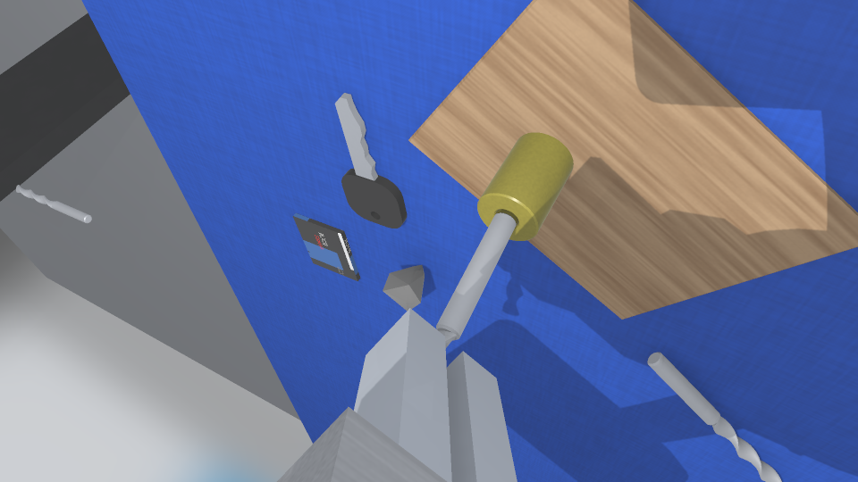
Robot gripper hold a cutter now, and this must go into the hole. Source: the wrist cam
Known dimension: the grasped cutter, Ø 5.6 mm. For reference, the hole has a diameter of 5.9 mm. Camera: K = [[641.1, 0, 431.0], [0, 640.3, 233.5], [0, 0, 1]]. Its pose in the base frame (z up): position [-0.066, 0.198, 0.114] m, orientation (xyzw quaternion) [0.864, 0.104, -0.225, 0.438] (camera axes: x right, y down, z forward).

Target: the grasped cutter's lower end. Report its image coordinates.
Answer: [505, 219]

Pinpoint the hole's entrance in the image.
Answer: [506, 218]

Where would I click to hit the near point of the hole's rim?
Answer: [510, 212]

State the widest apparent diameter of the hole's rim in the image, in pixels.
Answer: 25 px

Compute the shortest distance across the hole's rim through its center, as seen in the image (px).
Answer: 15 px

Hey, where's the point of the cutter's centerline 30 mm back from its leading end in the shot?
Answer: [452, 323]

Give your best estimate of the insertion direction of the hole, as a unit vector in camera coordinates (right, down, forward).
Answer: [0.48, -0.71, 0.51]

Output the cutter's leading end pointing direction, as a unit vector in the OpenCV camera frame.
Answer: [0.44, -0.74, 0.51]

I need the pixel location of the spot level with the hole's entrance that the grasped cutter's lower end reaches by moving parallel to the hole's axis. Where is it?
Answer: [506, 218]

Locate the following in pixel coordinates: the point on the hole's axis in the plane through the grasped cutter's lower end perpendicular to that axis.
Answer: [506, 219]

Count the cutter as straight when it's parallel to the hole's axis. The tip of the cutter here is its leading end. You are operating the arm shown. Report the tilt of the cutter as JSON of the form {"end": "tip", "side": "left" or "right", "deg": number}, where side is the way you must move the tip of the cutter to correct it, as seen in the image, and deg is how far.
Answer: {"end": "tip", "side": "right", "deg": 3}

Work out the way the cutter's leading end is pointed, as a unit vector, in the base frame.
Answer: [-0.05, 0.03, -1.00]

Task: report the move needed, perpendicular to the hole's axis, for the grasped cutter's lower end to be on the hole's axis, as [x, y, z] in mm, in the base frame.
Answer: [0.1, -0.1, 0.0]
